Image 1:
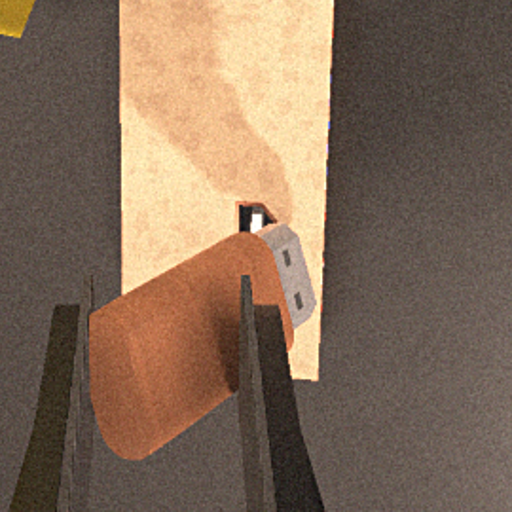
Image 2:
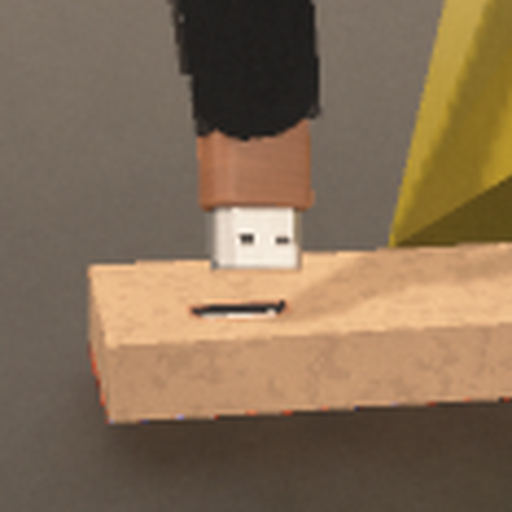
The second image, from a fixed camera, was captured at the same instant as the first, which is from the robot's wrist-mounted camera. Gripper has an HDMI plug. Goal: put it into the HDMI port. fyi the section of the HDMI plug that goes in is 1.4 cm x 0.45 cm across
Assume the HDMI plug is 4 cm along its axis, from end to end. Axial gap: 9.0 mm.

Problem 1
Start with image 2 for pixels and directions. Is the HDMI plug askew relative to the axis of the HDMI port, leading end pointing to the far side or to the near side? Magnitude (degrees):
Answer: Near side, 29.1 deg
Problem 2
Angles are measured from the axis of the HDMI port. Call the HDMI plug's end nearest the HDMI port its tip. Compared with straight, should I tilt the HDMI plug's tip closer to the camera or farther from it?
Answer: Farther from the camera.
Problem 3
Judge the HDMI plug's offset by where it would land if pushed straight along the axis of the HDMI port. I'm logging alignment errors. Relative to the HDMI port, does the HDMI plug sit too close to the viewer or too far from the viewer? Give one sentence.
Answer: It sits too close to the viewer.
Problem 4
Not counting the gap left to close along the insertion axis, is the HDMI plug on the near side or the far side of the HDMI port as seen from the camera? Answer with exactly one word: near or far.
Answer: near
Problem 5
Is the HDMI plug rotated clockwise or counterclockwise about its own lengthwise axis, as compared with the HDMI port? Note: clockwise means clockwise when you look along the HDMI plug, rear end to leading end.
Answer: Counterclockwise
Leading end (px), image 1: (295, 269)
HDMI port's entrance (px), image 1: (255, 250)
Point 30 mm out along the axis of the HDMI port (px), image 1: (235, 358)
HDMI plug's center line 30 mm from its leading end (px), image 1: (164, 355)
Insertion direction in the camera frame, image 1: [0.16, -0.26, 0.95]
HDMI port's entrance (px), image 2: (239, 310)
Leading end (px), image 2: (258, 270)
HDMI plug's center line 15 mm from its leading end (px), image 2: (254, 168)
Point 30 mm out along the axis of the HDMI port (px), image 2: (239, 120)
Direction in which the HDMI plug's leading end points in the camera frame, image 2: [0.04, 1.00, -0.05]
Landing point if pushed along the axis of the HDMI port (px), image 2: (258, 327)
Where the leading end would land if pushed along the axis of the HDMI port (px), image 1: (298, 241)
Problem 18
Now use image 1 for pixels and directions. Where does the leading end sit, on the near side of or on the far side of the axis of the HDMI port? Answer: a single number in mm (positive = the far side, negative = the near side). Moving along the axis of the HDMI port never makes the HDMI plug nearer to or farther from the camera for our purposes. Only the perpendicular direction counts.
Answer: -2.6
